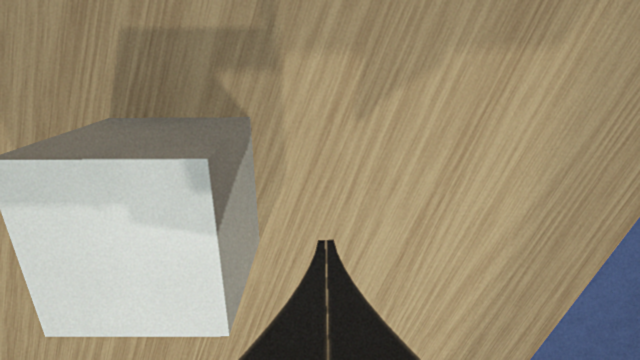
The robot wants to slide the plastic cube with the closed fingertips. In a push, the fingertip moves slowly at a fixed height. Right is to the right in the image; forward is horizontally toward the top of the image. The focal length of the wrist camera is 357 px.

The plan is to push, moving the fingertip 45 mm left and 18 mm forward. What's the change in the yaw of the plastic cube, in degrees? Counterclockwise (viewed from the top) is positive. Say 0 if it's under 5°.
22
